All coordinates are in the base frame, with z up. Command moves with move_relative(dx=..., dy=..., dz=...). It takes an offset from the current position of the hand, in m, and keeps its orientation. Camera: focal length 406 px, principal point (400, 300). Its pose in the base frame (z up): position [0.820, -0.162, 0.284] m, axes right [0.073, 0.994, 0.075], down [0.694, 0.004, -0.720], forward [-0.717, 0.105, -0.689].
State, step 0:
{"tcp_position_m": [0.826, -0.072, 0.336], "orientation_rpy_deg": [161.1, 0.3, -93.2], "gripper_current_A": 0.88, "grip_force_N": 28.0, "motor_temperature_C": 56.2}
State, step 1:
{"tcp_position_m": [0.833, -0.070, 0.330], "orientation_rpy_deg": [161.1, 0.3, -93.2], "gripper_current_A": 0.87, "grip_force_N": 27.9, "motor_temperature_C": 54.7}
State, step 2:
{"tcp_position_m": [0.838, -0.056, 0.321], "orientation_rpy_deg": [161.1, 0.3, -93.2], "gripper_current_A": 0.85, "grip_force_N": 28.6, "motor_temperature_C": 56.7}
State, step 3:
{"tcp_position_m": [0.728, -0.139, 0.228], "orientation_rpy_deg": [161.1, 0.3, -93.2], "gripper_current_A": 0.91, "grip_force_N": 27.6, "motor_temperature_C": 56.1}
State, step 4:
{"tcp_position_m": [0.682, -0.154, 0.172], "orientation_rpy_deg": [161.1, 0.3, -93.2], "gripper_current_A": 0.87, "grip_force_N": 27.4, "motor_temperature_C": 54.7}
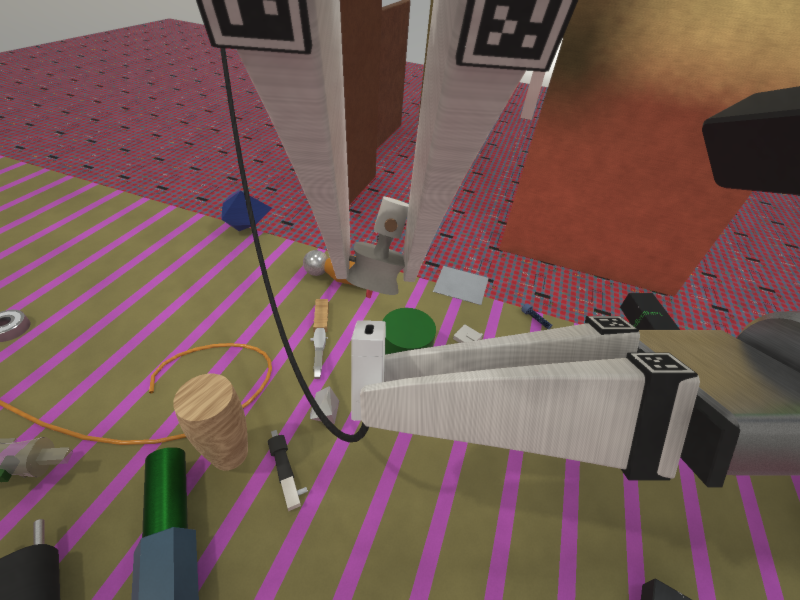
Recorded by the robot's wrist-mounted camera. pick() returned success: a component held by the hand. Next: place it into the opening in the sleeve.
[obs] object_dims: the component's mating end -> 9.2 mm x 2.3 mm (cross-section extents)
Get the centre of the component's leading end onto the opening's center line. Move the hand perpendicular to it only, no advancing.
move_relative(dx=0.013, dy=0.000, dz=0.006)
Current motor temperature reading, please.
54.7 C
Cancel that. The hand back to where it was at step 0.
move_relative(dx=0.144, dy=0.082, dz=0.164)
